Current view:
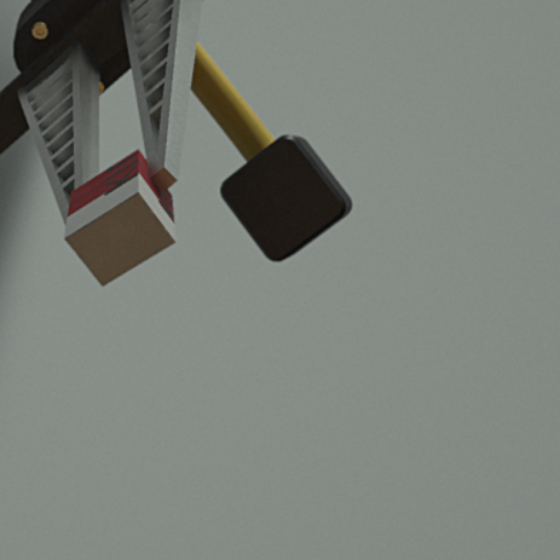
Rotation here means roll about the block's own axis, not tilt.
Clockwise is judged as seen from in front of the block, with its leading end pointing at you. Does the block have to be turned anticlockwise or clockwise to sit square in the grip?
Anticlockwise
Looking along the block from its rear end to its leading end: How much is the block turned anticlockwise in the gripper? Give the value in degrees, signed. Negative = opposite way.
7.4
